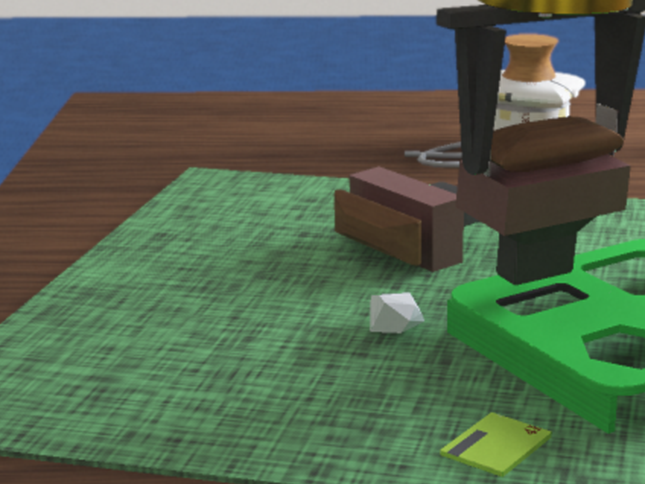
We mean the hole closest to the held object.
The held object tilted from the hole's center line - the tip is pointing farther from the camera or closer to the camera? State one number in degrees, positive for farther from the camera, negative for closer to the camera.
2
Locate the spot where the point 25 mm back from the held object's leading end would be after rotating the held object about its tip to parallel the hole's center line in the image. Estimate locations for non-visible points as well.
[536, 212]
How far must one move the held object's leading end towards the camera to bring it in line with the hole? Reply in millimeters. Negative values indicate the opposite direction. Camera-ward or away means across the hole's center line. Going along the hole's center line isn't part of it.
5.8
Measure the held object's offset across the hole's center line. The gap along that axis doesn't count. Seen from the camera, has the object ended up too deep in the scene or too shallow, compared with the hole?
Too deep
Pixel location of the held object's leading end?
[534, 273]
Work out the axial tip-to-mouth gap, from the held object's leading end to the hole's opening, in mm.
8.1
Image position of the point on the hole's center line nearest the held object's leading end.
[543, 279]
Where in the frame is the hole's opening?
[542, 298]
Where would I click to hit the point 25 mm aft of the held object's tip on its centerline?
[540, 213]
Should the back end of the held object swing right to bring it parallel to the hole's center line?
no
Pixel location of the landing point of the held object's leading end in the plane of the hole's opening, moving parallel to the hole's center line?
[533, 292]
